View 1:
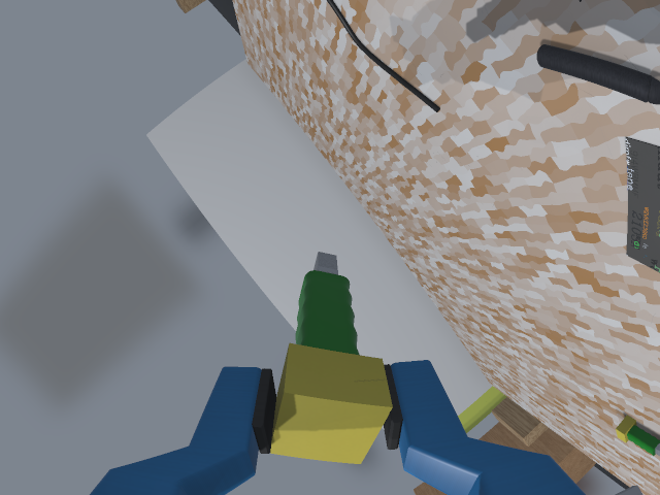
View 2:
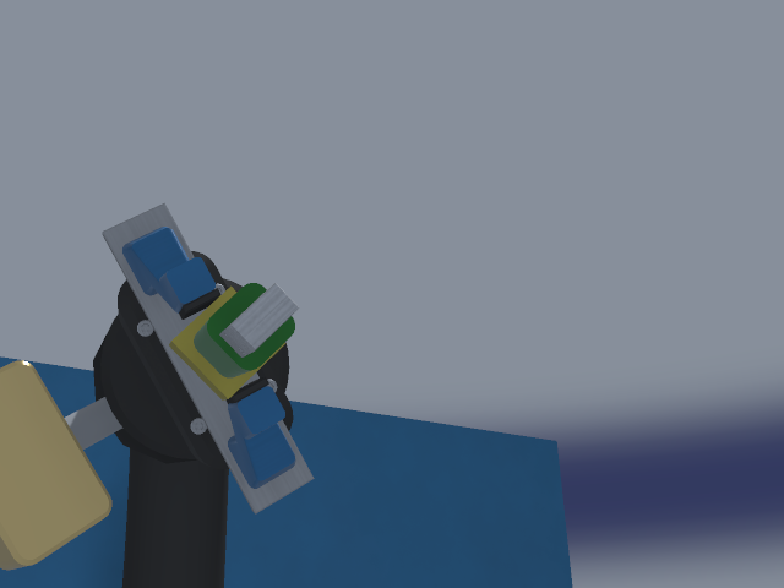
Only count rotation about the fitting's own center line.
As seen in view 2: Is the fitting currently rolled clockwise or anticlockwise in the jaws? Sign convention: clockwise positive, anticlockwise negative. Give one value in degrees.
-15

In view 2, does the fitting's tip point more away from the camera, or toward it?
Toward

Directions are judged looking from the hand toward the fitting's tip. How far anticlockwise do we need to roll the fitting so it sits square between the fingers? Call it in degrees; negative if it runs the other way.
15

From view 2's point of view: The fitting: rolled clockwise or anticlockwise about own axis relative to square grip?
Anticlockwise
